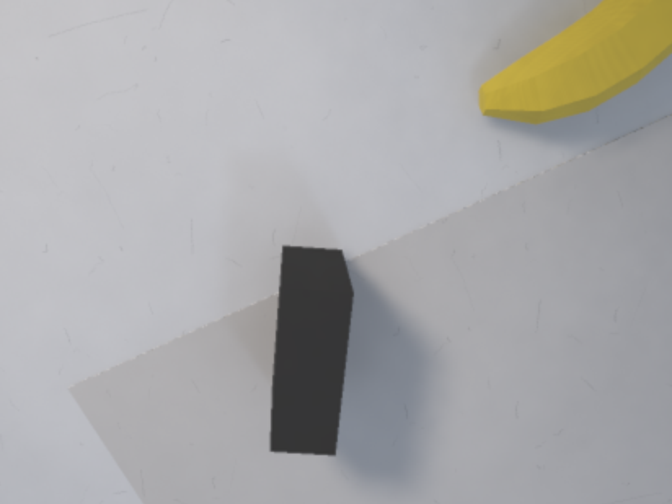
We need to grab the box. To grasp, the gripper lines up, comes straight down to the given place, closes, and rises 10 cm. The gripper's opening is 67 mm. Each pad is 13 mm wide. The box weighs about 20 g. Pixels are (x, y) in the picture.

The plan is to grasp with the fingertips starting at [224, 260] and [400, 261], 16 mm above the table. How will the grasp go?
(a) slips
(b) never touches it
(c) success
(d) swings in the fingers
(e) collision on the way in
c
